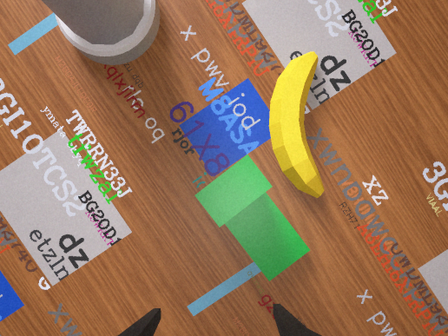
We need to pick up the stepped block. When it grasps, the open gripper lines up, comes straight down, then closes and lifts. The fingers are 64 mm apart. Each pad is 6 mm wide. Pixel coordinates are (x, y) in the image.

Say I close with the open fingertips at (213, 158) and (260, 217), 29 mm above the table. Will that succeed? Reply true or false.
true
